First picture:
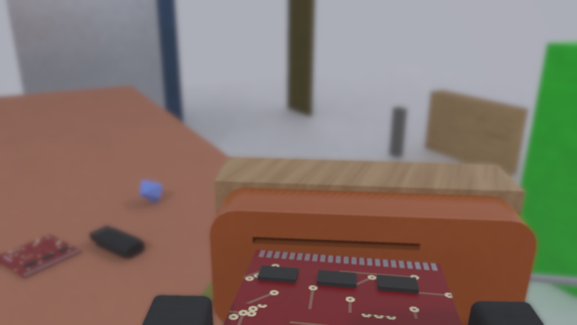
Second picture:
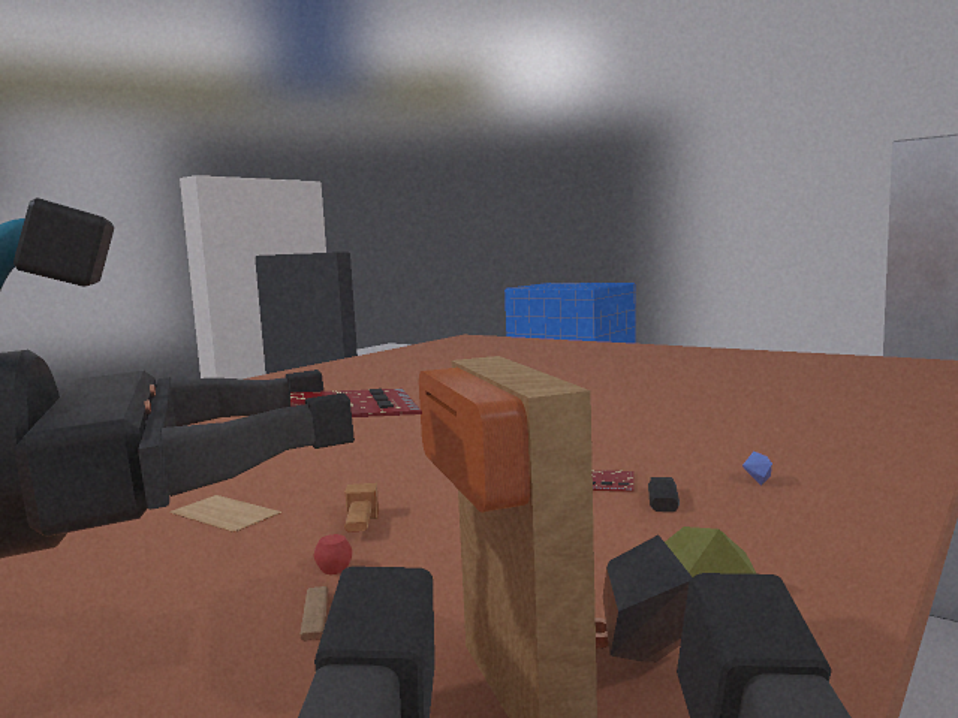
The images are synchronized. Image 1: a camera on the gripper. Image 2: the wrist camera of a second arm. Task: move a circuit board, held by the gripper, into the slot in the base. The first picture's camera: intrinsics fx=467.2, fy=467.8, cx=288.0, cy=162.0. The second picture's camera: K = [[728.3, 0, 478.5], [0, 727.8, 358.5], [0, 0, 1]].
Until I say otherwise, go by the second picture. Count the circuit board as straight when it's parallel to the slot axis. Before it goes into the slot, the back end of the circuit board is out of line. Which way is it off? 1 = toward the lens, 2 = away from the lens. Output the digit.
2

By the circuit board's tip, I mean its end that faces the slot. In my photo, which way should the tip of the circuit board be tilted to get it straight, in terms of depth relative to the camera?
Away from the camera

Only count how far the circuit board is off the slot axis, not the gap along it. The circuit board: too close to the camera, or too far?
Too close

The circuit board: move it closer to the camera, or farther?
Farther

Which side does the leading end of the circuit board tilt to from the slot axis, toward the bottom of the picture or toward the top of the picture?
Down

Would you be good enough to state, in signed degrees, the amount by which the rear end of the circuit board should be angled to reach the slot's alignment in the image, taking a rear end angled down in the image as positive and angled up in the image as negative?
+4°
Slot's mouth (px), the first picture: (335, 243)
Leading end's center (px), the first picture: (345, 258)
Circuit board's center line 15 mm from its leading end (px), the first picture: (344, 289)
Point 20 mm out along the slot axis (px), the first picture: (337, 283)
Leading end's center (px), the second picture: (411, 400)
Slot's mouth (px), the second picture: (439, 402)
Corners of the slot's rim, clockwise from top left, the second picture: (425, 390), (456, 411), (456, 417), (425, 394)
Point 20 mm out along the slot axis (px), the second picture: (393, 407)
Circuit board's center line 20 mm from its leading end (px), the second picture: (363, 402)
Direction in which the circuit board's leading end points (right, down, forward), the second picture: [0.97, -0.03, 0.25]
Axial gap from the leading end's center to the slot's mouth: 12.8 mm
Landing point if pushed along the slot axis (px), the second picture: (440, 397)
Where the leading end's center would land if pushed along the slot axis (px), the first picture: (343, 235)
